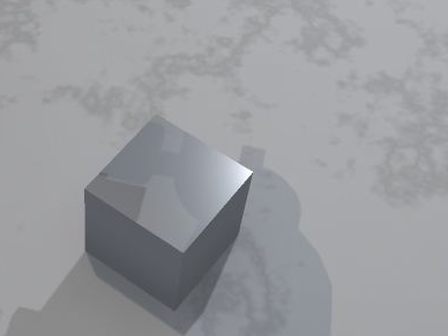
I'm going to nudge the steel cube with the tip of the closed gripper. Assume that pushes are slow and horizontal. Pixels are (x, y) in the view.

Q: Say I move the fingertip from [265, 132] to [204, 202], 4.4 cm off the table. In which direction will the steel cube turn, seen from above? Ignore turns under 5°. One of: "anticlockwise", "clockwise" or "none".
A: clockwise
